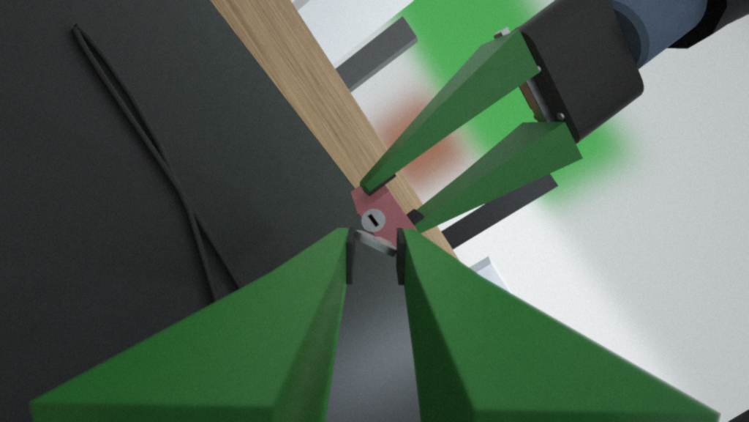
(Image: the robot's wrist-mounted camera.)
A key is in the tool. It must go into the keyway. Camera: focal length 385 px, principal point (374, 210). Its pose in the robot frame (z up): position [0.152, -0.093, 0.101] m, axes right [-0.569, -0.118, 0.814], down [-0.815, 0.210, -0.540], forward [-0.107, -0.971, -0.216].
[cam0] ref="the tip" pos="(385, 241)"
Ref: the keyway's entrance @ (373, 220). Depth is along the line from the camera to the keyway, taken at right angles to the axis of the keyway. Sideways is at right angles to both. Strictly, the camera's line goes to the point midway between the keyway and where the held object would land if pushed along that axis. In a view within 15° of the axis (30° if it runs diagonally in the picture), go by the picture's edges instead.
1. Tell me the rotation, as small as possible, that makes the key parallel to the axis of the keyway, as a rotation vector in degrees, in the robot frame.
[2, -4, 25]

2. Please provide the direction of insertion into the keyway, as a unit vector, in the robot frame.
[0.19, -0.97, -0.17]

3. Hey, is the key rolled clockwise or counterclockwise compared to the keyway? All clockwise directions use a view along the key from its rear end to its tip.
Counterclockwise

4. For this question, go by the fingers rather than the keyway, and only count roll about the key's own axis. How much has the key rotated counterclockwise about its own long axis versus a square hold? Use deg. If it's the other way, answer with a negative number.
-25

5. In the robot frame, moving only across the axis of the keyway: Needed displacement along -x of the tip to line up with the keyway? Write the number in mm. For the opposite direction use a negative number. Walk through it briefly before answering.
Move right ≈ -1.5 mm, along [-0.19, -0.20, 0.96]
Move farther from the camera ≈ -5.8 mm, along [-0.96, -0.15, -0.22]
x: -1.5 × -0.19 + -5.8 × -0.96 = 5.9 mm
=> -5.9

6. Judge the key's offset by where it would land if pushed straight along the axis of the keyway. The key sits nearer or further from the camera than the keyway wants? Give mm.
Further, 5.8 mm.

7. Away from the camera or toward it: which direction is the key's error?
Away from the camera.

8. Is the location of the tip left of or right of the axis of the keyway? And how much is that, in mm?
1.5 mm right

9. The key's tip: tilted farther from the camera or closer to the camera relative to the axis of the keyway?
Farther

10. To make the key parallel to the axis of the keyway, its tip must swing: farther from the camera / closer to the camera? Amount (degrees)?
24 degrees closer

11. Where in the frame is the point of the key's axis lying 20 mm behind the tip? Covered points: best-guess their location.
(380, 242)

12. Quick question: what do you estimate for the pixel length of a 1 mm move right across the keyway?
1.7

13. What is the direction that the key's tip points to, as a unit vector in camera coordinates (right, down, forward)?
[0.15, 0.06, 0.99]

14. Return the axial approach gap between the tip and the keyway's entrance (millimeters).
23.1

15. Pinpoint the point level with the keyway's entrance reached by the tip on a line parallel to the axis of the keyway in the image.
(379, 228)

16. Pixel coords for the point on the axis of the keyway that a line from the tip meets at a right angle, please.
(379, 233)
